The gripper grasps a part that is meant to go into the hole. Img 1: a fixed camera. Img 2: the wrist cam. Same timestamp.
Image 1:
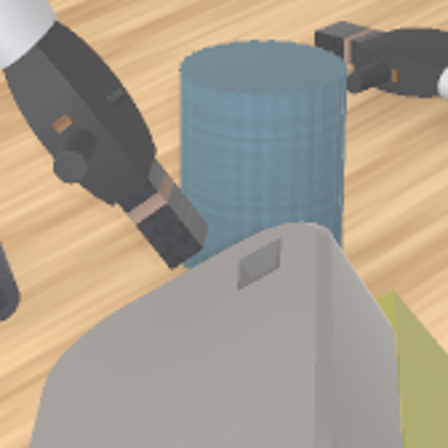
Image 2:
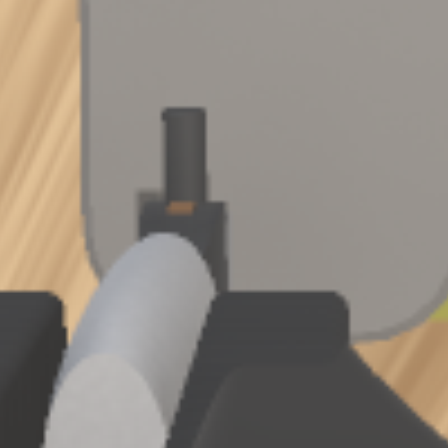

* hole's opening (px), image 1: (259, 263)
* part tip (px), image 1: (190, 248)
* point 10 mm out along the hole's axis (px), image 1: (212, 194)
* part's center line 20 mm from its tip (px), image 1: (82, 112)
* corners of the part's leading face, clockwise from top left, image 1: (178, 247), (209, 226), (203, 249), (171, 270)
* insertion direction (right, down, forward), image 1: [0.55, 0.78, 0.29]
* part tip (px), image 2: (209, 247)
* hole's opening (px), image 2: (163, 233)
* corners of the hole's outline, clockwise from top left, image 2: (135, 190), (190, 191), (190, 276), (136, 275)
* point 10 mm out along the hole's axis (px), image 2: (140, 248)
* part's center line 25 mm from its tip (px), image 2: (178, 317)
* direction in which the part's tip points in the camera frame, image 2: [0.01, -0.19, 0.98]
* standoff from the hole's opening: 5.5 mm
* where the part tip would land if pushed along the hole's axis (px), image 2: (219, 239)
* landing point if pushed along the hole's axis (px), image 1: (216, 285)
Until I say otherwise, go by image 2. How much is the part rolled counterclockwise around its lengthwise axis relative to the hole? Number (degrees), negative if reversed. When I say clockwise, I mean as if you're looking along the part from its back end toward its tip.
0
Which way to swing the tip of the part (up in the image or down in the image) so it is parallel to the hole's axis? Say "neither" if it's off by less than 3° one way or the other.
down
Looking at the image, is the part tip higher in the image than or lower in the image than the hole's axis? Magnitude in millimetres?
0.5 mm lower
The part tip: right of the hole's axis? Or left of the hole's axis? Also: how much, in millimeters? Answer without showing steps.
5.7 mm right
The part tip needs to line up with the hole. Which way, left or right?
left
